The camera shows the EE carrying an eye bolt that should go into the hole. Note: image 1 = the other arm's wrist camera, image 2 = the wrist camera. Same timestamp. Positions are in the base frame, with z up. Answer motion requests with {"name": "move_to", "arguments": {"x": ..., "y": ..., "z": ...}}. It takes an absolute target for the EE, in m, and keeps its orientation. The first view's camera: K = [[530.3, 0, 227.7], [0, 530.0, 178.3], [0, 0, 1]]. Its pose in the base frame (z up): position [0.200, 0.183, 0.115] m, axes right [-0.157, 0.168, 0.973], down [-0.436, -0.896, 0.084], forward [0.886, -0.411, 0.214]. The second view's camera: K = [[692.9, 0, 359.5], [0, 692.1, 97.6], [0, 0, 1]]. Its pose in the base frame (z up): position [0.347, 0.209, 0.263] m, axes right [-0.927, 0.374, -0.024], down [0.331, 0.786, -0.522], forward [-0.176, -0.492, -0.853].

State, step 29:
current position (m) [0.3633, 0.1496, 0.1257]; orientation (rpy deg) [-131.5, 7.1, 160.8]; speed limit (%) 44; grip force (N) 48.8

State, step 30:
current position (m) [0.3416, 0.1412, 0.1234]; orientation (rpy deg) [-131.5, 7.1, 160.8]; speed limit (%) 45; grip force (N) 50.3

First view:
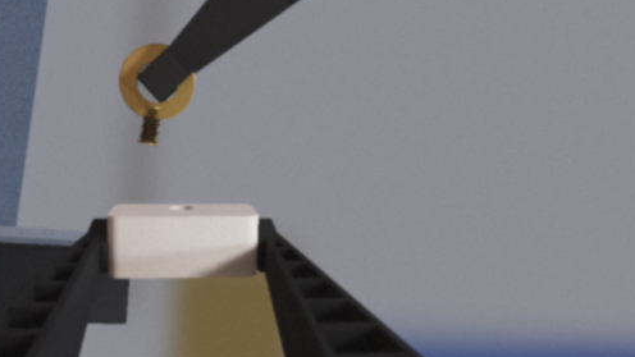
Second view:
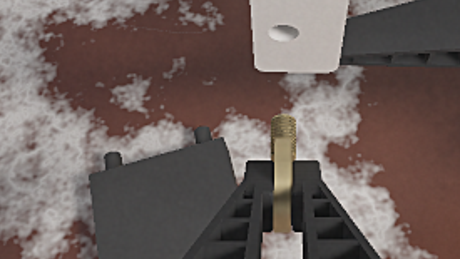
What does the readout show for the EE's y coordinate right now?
0.1412
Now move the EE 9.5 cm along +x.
{"name": "move_to", "arguments": {"x": 0.4366, "y": 0.1412, "z": 0.1234}}
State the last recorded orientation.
[-131.5, 7.1, 160.8]
